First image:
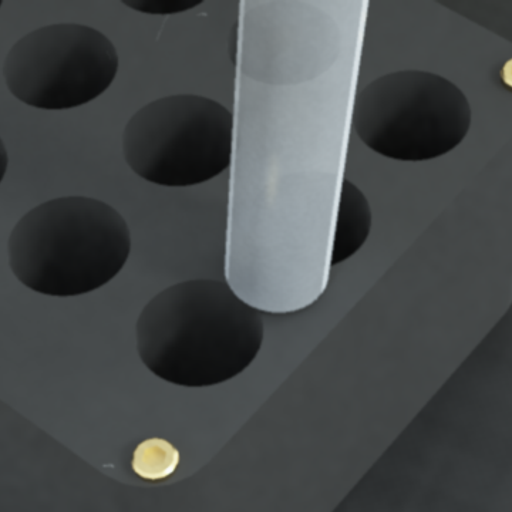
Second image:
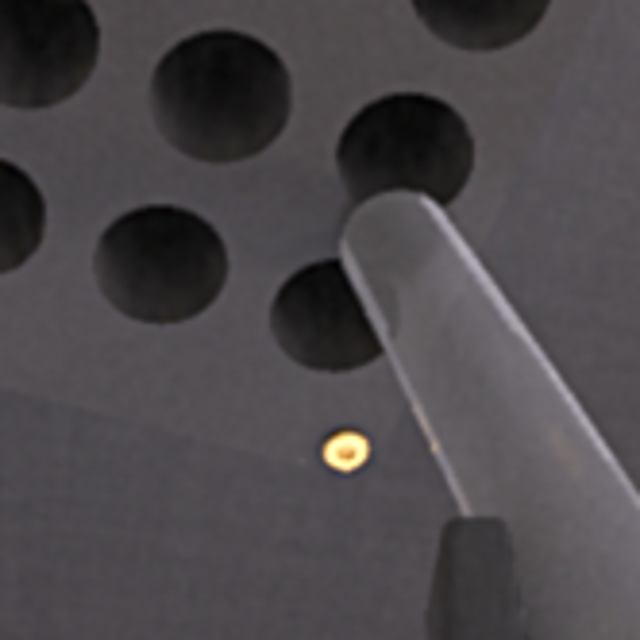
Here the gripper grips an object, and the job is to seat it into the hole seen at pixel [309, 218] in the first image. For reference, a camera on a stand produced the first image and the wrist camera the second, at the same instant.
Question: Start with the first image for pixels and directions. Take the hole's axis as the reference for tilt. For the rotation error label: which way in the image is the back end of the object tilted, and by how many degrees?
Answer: Right, 6°
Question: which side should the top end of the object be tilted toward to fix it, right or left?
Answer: left
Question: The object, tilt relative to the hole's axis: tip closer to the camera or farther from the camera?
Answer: Closer
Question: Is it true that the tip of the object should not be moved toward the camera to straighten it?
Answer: Yes
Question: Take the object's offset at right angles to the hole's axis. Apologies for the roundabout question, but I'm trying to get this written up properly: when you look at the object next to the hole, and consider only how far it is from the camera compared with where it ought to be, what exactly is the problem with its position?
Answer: It's too close to the camera
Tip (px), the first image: (276, 274)
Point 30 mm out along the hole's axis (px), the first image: (302, 76)
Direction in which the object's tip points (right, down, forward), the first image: [-0.08, 0.54, 0.84]
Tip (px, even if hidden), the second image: (394, 240)
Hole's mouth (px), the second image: (405, 157)
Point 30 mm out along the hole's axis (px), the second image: (442, 260)
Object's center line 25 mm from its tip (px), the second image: (441, 320)
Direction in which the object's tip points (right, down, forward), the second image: [-0.14, -0.56, 0.82]
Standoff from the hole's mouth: 0.9 mm
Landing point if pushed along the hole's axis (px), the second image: (393, 237)
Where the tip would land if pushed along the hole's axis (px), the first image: (276, 278)
